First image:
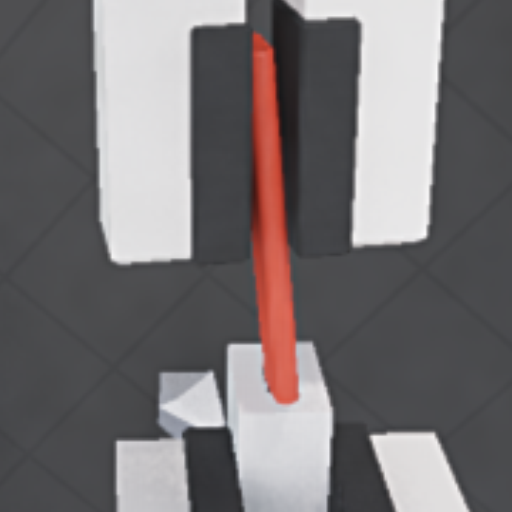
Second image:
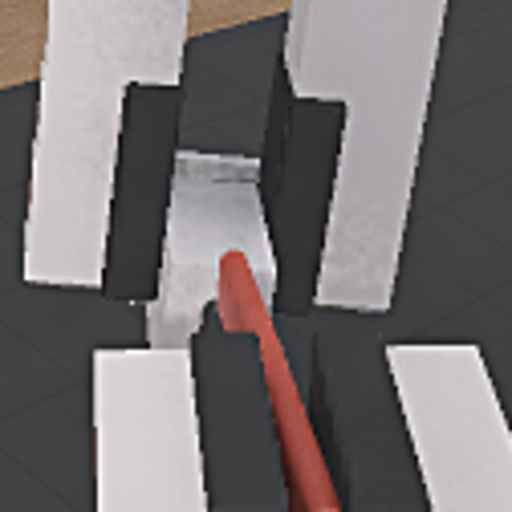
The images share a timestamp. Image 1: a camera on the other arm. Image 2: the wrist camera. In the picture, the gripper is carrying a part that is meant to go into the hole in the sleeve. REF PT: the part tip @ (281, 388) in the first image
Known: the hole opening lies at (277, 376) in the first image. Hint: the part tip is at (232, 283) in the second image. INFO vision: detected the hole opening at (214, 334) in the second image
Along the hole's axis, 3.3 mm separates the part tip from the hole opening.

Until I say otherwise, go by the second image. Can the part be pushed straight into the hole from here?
Not yet. Tilt the part's rear end 5° left and 2° to the near side, pivoting on its leading end. Turn it 6° clockwise, as seen from its rear end. Shift the part 2 mm left and 7 mm to the far side. Then push it straight in.
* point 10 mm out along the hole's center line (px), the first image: (279, 300)
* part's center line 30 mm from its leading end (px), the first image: (260, 130)
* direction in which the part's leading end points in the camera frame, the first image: [0.12, 0.91, 0.39]
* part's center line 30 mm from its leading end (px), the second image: (300, 476)
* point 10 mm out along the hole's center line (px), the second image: (222, 390)
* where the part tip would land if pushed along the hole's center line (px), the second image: (229, 266)
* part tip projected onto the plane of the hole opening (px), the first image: (281, 413)
